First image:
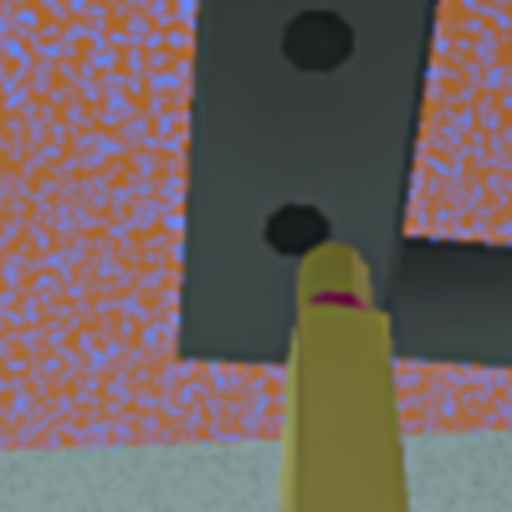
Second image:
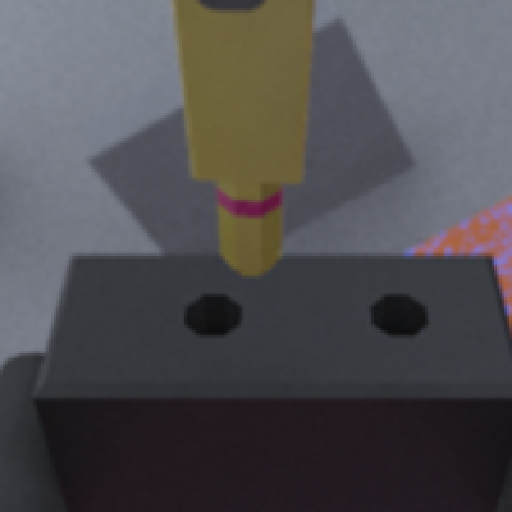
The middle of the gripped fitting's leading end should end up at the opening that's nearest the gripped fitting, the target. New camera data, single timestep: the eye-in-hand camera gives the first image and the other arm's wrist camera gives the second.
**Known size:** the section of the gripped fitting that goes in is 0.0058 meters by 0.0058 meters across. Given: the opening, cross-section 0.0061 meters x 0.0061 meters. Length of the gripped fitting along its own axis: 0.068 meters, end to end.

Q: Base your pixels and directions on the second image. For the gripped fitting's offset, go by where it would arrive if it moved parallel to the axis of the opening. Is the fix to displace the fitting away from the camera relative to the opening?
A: Yes
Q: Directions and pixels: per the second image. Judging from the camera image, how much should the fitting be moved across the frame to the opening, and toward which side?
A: 4.3 mm toward the left
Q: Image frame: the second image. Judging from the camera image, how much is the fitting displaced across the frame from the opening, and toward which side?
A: 4.3 mm toward the right
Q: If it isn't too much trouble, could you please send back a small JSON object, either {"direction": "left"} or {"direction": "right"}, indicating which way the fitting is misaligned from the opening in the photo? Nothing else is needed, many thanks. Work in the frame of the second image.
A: {"direction": "right"}
